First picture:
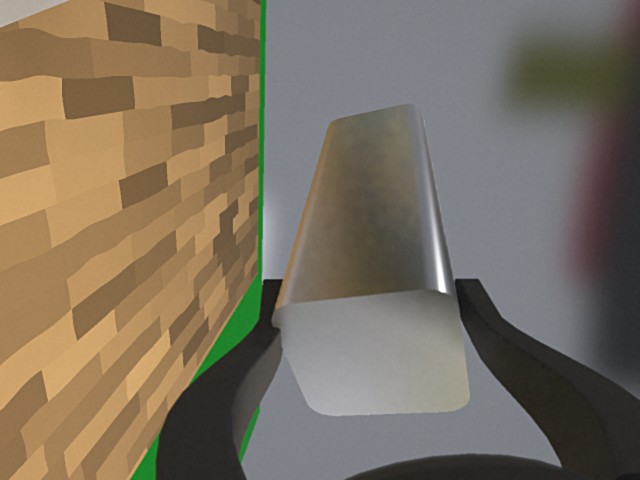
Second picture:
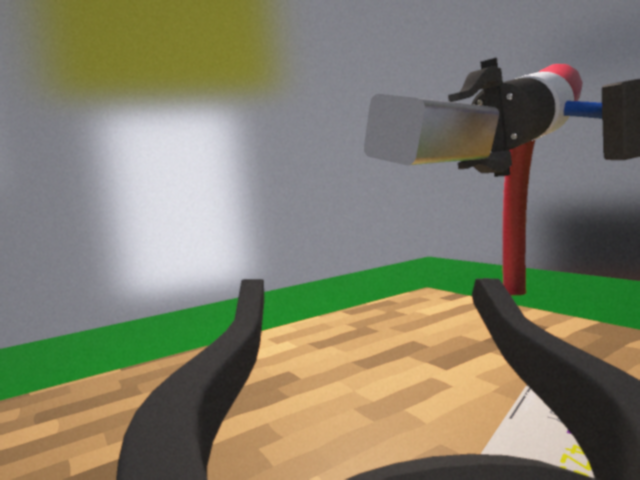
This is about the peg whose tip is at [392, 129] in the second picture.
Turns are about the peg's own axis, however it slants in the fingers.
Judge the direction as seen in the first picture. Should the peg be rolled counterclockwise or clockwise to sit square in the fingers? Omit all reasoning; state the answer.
clockwise
